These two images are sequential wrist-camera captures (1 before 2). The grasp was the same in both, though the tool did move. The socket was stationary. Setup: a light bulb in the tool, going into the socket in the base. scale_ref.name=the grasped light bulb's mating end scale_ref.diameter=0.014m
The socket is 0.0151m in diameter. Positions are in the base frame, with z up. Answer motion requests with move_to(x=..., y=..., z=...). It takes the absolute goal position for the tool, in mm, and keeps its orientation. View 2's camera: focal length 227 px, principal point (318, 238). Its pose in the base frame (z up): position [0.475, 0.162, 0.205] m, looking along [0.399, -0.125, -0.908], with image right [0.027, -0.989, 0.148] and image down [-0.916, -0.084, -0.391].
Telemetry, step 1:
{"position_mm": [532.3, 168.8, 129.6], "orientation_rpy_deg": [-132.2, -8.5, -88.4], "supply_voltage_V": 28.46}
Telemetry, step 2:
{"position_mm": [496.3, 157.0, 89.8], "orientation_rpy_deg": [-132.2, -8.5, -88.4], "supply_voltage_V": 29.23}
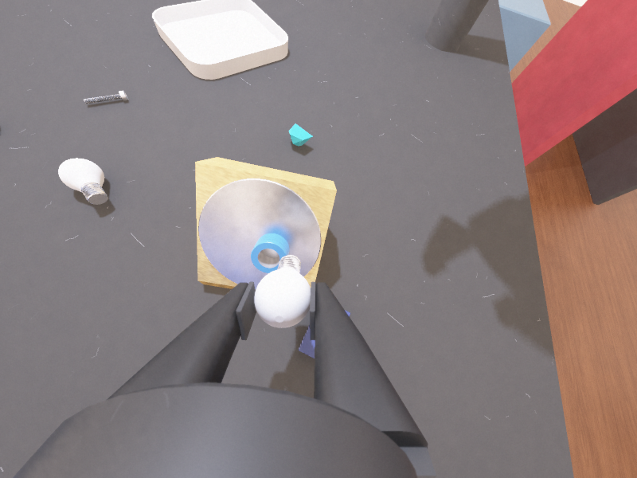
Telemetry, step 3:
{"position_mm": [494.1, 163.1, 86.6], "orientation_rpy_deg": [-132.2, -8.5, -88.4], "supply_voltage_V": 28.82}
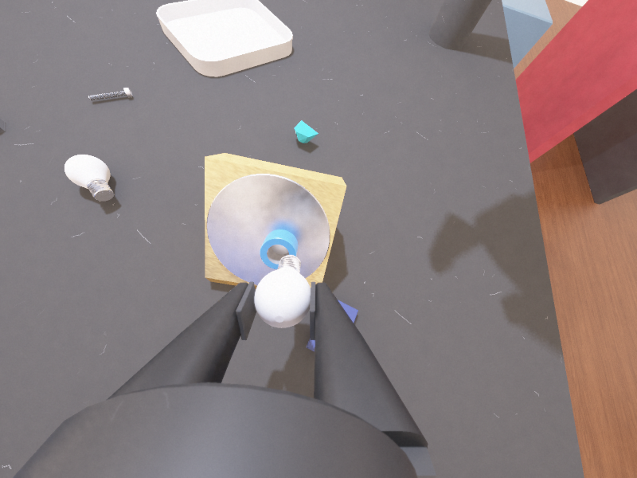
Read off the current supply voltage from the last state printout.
28.82 V

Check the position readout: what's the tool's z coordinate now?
86.6

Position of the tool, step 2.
[496.3, 157.0, 89.8]
